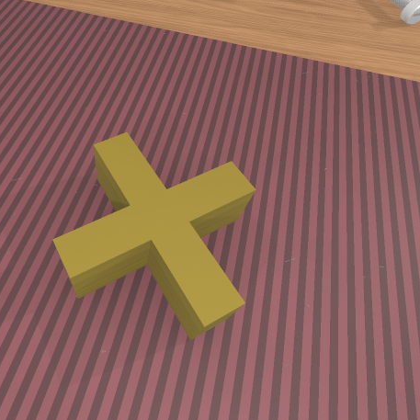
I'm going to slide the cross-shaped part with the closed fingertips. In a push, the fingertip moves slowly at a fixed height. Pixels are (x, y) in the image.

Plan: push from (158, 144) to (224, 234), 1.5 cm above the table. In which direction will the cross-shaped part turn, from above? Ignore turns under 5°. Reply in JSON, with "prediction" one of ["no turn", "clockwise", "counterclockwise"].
{"prediction": "clockwise"}
